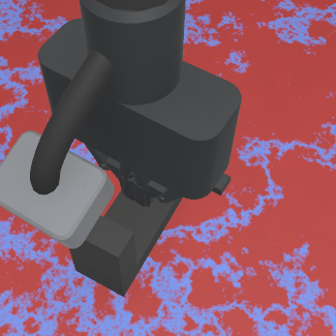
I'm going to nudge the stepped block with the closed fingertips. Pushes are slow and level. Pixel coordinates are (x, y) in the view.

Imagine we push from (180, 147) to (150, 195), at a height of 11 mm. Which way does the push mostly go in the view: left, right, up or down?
down

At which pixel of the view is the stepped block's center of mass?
(120, 234)

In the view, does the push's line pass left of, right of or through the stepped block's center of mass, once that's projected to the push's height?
Through it

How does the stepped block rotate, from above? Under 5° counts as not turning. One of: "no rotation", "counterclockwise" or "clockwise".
no rotation
